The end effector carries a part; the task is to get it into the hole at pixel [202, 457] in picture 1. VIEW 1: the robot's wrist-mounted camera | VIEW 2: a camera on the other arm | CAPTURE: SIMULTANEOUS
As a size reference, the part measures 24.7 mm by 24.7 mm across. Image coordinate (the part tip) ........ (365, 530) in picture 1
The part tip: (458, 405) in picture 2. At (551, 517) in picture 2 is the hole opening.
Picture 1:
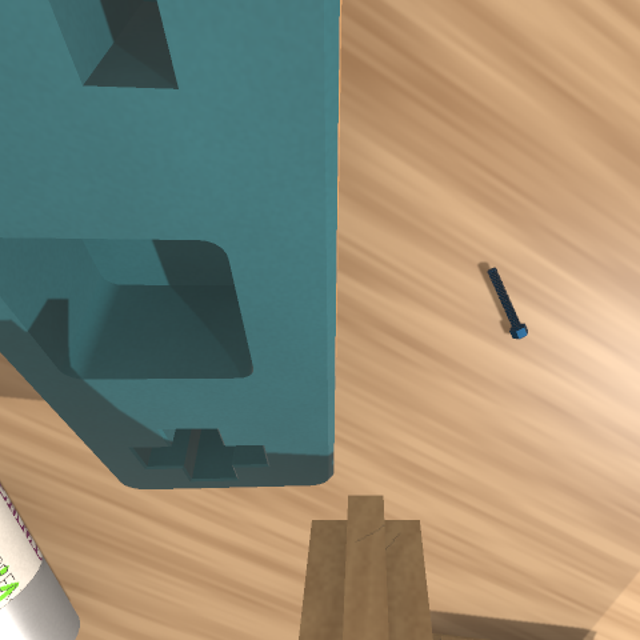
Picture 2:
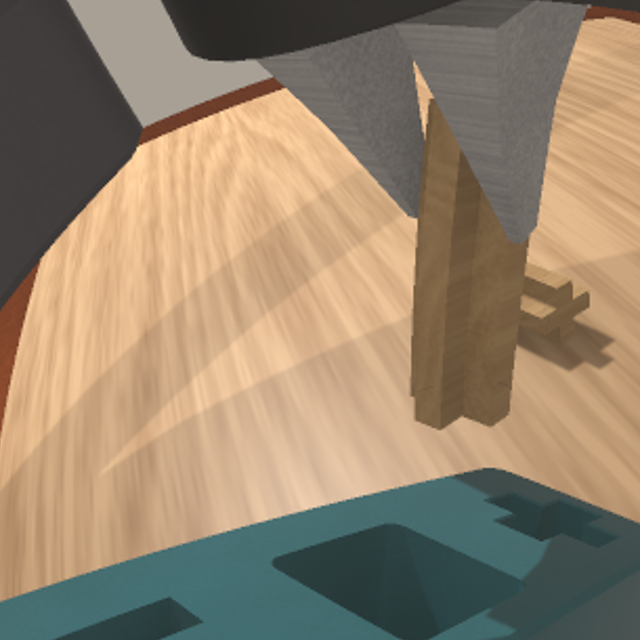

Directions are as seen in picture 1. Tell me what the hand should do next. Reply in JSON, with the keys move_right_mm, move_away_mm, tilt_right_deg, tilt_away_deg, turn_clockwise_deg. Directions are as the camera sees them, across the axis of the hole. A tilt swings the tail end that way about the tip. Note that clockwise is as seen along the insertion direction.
{"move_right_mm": -38.3, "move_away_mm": -6.8, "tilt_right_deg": 5, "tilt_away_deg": 19, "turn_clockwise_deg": 3}

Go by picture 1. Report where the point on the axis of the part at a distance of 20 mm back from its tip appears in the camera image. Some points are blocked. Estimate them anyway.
(365, 622)

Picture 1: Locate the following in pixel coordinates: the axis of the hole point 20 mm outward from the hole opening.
(185, 552)

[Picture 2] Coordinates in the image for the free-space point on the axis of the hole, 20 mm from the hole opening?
(574, 430)

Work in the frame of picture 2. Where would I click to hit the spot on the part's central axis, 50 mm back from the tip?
(474, 206)

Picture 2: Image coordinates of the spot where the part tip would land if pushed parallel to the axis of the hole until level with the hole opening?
(447, 459)

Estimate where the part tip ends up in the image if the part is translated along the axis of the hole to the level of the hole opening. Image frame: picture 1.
(363, 471)
